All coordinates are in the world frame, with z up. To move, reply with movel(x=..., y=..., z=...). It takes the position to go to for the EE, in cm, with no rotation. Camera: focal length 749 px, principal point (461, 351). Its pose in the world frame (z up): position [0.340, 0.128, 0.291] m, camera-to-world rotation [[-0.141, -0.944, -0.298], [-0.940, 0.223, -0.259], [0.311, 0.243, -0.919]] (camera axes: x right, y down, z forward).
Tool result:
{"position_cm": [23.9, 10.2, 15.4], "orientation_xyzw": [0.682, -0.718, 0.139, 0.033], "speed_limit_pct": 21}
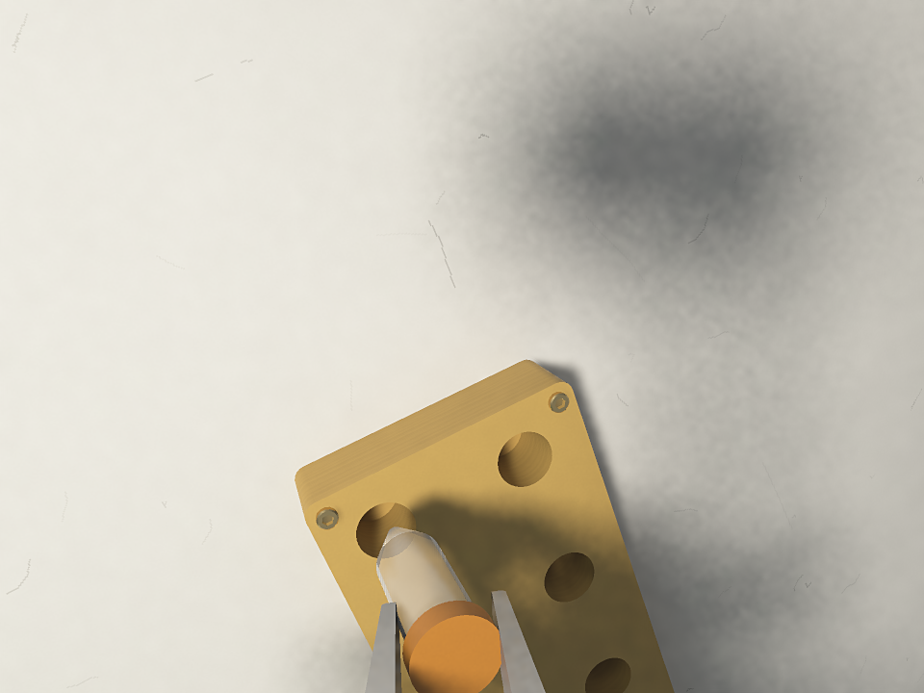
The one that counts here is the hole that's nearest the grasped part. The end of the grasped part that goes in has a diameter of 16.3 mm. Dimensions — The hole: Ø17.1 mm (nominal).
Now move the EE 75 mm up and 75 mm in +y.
movel(x=23.9, y=17.7, z=22.9)

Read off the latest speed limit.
21%
